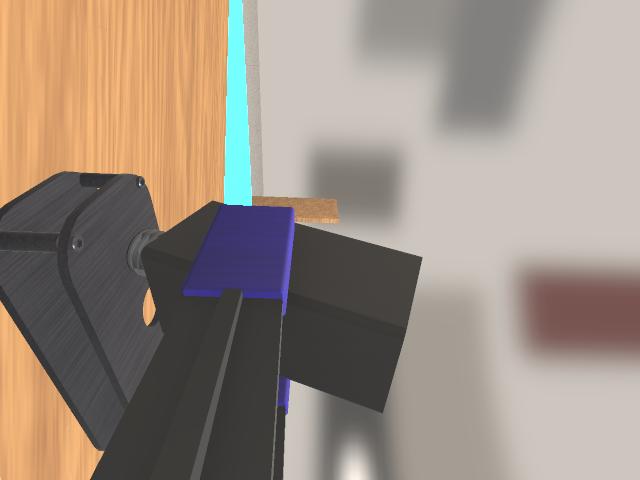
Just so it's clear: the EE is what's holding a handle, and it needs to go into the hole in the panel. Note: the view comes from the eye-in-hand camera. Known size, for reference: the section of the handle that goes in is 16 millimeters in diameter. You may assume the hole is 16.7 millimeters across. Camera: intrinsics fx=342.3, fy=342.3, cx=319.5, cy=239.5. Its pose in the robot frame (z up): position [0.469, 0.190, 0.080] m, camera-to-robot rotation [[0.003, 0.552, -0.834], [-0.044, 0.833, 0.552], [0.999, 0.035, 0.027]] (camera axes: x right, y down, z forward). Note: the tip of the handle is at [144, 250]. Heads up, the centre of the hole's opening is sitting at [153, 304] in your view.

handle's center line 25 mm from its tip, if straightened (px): [221, 253]
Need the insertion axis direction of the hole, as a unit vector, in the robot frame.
[0.00, 0.00, -1.00]
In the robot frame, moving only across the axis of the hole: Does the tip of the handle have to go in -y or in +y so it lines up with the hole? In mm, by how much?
27.8 mm +y
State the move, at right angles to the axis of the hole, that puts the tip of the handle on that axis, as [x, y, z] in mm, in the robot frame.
[-3.1, 27.8, 0.0]
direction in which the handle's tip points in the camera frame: [-0.93, -0.24, 0.27]
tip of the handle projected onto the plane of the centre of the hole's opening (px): [131, 250]
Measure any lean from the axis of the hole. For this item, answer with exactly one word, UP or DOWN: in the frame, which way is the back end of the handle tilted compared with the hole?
DOWN
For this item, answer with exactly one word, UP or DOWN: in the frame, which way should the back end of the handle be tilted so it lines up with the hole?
UP
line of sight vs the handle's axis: 49.0°
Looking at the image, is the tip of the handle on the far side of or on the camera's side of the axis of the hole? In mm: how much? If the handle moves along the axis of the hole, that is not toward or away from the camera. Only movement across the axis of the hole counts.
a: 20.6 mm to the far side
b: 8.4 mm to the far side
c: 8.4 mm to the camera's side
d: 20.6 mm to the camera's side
d
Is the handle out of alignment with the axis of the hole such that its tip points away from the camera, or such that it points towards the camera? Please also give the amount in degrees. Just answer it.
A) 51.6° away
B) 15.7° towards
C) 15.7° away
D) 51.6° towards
C
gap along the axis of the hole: 4.5 mm
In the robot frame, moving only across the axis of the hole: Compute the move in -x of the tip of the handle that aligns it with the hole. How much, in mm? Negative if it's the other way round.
3.1
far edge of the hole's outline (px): [163, 303]
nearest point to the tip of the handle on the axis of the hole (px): [165, 305]
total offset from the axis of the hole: 27.9 mm
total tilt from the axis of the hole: 21.1°
